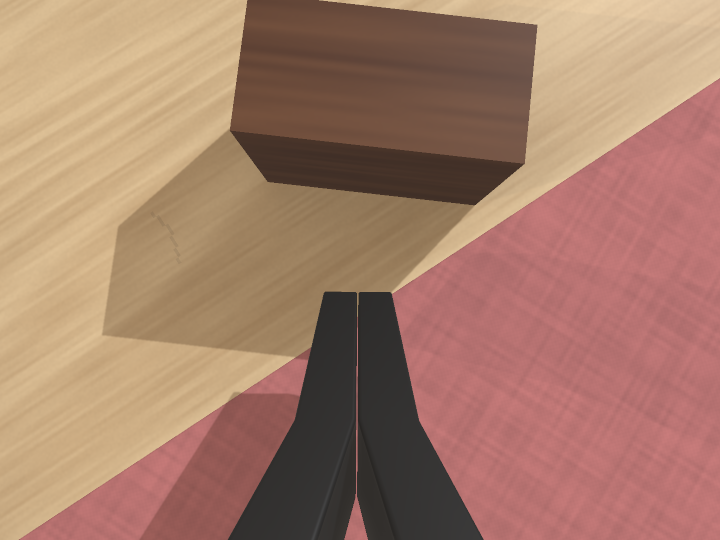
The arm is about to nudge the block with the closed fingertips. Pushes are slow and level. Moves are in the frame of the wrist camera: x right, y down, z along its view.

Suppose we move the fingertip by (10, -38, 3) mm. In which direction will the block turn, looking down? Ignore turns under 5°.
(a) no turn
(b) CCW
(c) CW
b
